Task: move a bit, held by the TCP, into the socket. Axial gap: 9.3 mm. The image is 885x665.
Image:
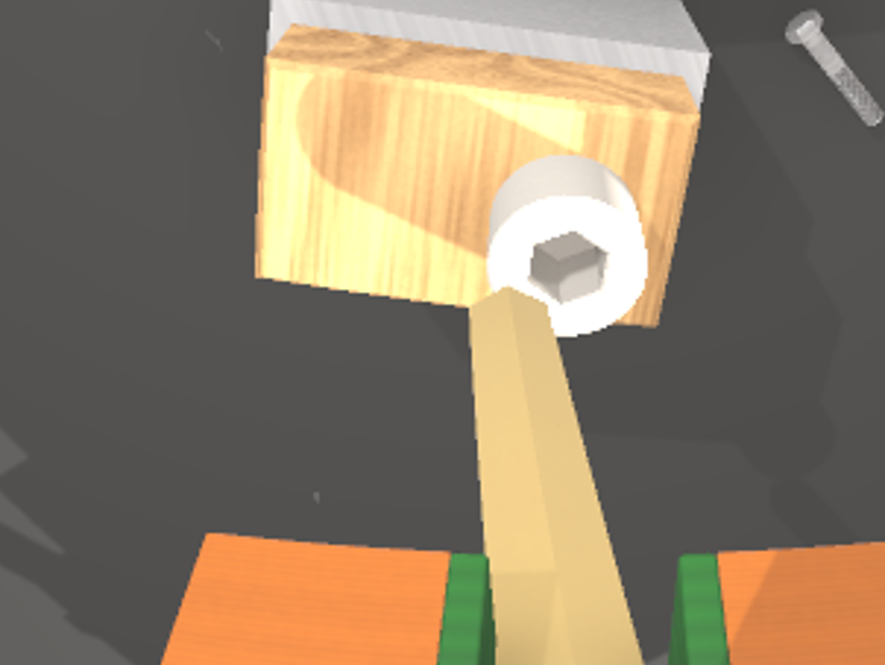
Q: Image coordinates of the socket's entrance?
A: (567, 269)
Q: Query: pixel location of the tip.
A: (508, 323)
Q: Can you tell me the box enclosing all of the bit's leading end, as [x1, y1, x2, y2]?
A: [474, 290, 542, 356]
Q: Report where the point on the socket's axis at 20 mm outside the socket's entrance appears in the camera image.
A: (574, 364)
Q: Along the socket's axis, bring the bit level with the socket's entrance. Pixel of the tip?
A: (509, 282)
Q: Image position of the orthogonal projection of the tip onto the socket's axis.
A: (570, 309)
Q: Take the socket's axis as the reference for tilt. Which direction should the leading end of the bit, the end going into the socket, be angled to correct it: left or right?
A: right
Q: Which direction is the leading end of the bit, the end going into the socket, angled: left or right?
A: left
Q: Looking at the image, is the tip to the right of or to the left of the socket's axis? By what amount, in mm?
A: Left, 6.8 mm
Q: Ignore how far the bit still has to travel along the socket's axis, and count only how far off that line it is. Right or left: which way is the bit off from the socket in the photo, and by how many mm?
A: Left, 6.8 mm
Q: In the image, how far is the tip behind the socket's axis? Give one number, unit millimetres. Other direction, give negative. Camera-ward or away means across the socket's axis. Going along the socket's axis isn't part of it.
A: +1.6
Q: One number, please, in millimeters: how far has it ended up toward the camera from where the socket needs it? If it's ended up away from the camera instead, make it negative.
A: -1.6 mm
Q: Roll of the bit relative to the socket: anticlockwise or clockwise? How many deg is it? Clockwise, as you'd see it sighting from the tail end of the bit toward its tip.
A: Anticlockwise, 9°
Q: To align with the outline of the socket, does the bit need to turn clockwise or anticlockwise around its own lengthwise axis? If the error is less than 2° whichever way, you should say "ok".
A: Clockwise
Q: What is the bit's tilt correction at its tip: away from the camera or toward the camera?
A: The tip needs 9° toward the camera.
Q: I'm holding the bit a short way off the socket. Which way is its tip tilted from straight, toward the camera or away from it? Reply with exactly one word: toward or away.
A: away
